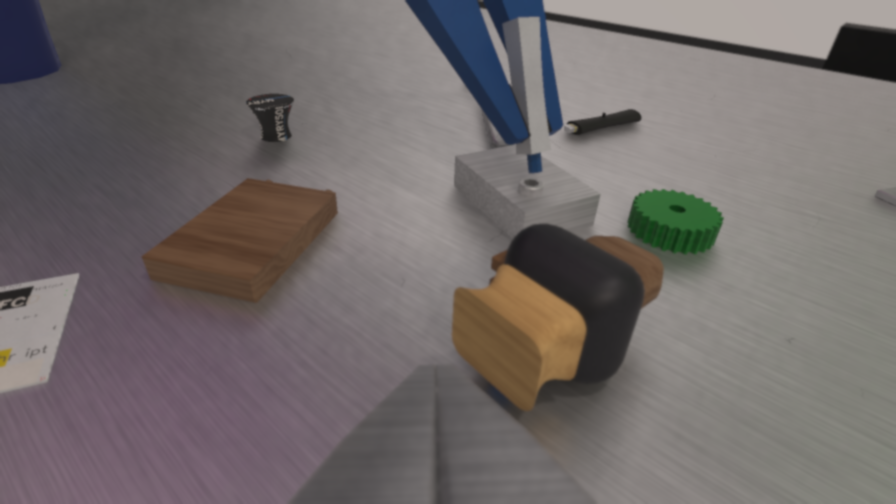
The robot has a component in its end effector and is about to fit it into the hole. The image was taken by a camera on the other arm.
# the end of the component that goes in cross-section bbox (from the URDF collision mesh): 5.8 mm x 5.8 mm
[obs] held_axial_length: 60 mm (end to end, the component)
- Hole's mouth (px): (531, 182)
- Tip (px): (535, 172)
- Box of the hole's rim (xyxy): [523, 179, 538, 186]
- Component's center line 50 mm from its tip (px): (523, 47)
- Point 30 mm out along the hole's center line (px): (541, 113)
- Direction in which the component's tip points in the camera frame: [0.14, 0.96, 0.26]
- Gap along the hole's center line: 4 mm
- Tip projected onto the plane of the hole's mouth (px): (534, 181)
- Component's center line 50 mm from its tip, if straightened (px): (553, 48)

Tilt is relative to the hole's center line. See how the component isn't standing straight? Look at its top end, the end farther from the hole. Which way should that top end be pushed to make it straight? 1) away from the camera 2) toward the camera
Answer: 2

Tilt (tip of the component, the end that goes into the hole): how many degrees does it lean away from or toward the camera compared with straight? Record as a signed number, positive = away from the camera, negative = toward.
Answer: -17°

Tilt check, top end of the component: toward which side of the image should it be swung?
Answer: Right

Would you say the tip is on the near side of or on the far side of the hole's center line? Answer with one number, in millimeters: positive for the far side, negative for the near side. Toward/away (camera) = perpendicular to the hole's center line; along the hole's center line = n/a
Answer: 2

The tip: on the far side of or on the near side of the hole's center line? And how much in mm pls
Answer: Far side, 2 mm
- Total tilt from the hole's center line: 22°
